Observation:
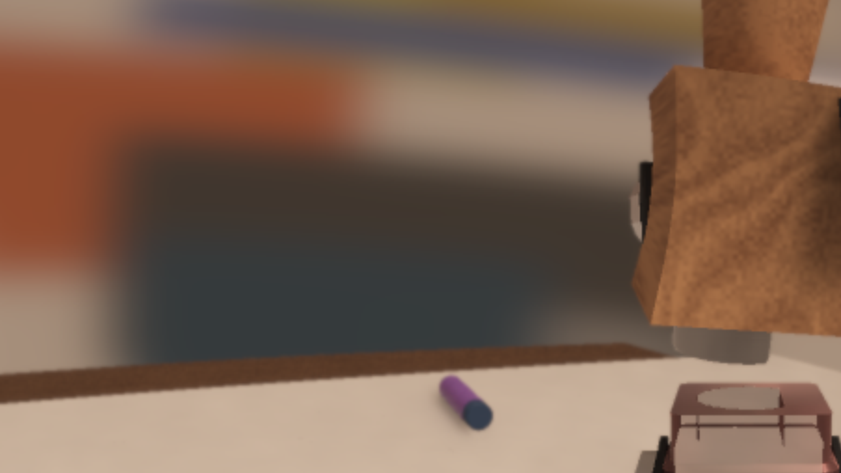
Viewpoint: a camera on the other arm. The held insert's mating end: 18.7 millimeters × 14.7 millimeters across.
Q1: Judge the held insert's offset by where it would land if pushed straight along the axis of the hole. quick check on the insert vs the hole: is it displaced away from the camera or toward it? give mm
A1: toward the camera, 11.6 mm
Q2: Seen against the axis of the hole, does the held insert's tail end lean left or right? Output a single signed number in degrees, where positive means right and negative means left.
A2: +6
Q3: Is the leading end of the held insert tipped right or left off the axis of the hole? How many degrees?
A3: left, 6°
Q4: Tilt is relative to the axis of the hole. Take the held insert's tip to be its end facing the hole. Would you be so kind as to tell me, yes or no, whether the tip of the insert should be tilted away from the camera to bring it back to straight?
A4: No
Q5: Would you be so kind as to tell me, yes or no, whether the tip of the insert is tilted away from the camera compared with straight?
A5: Yes
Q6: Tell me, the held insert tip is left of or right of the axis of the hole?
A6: left
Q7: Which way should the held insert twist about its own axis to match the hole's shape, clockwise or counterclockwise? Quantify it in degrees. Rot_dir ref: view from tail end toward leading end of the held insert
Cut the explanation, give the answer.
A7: clockwise, 11°
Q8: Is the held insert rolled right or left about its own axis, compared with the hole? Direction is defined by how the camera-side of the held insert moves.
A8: right
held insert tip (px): [726, 351]
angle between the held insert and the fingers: 90°
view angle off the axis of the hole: 78°
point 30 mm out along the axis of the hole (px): [750, 235]
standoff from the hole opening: 10.4 mm
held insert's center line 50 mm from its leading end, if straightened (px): [726, 56]
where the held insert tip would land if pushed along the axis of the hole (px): [727, 411]
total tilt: 7°
